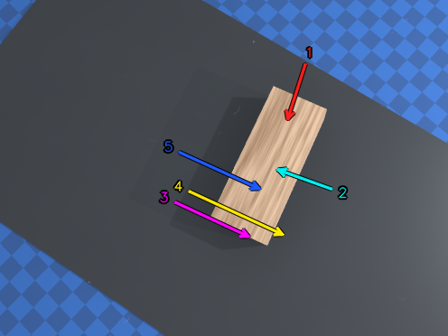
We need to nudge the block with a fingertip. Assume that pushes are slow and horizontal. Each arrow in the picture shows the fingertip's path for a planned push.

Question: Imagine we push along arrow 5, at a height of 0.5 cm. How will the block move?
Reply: It slides, and turns counterclockwise by about 20° (seen from above).

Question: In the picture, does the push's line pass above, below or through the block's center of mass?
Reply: Below it

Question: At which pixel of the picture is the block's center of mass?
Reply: [270, 166]

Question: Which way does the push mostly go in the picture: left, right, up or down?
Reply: right

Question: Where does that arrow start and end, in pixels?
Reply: From [179, 152] to [259, 188]
